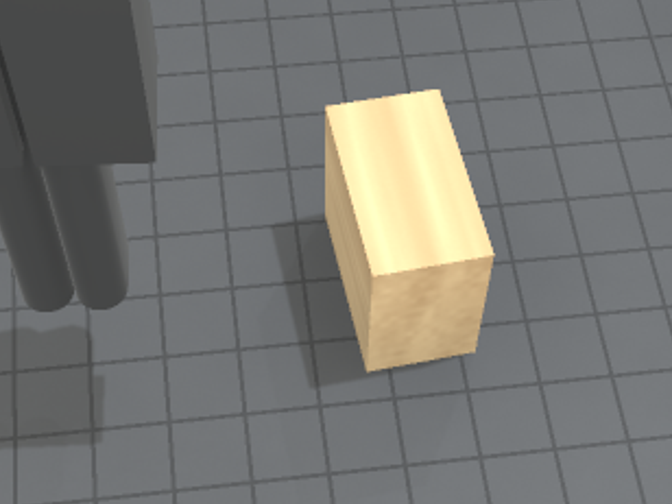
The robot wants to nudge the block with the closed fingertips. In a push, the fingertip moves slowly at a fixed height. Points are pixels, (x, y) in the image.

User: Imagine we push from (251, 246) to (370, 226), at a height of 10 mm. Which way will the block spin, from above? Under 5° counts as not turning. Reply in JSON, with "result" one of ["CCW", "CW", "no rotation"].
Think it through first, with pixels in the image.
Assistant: In the image, it goes mostly right.
The center of mass is at (402, 232). Projected to the push's height, it's at (399, 257).
The push's line passes above the center of mass.
Pushing right, above the center of mass, turns it clockwise.
Answer: {"result": "CW"}
